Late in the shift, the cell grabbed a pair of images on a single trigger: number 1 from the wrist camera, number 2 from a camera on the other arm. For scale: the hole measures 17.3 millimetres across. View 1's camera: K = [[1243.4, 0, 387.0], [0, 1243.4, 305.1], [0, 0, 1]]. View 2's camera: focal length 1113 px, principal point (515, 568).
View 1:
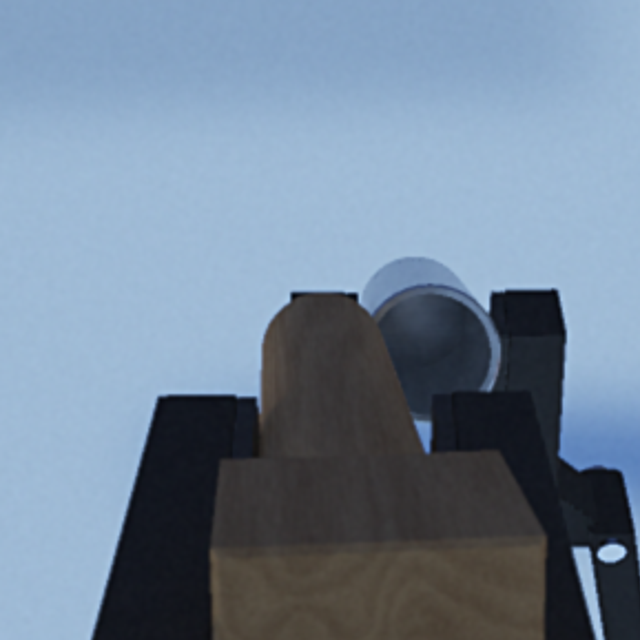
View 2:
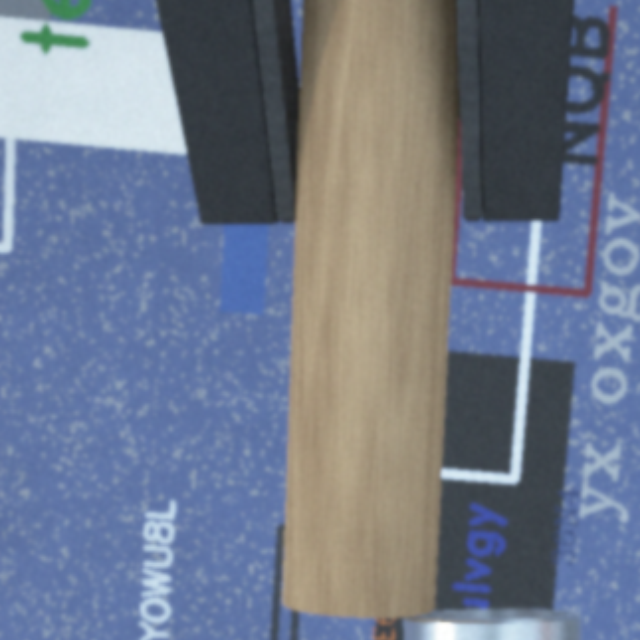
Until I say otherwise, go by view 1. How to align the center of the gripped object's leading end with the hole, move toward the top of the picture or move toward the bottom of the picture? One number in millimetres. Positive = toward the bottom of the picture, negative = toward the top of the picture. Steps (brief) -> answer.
Tip at (322, 351), hole at (430, 354)
Gap along the axis ≈ 1.1 mm
Pushed straight in, it lands at (322, 350)
Its miss has a component of 4.5 px toward the top of the picture
Scale that way ≈ 7.05 px/mm
Offset = 4.5 / 7.05 = 0.6 mm
Final answer: 0.6
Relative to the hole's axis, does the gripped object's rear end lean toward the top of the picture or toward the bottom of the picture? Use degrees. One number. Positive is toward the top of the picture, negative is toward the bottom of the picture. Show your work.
Tip at (322, 351)
50 mm back along its center line: (343, 475)
If it were straight, that would be at (308, 430)
The difference has a component of 46.1 px toward the bottom of the picture
At about 9.84 px/mm, that's 46.1 / 9.84 = 4.7 mm
Its rear end leans asin(4.7 / 50) = 5° that way, so its tip points toward the top of the picture
Final answer: -5
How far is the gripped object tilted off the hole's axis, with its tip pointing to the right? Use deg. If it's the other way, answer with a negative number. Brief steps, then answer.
Tip at (322, 351)
50 mm back along its center line: (343, 475)
If it were straight, that would be at (308, 430)
The difference has a component of 34.9 px to the right
At about 10.06 px/mm, that's 34.9 / 10.06 = 3.5 mm
Its rear end leans asin(3.5 / 50) = 4° that way, so its tip points to the left
Final answer: -4
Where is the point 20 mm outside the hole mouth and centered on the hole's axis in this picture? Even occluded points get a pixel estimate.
(439, 380)
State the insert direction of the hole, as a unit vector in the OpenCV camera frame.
[-0.02, -0.12, 0.99]
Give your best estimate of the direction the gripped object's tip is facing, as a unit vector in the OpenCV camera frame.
[-0.09, -0.21, 0.97]
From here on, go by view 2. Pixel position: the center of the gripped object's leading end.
(359, 605)
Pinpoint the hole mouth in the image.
(492, 614)
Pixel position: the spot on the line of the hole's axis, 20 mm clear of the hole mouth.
(490, 435)
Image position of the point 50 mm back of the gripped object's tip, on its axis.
(378, 144)
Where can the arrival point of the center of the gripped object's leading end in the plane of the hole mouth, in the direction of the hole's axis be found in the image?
(359, 615)
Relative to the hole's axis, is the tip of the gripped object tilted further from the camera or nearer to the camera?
further
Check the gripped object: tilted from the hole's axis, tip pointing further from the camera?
yes
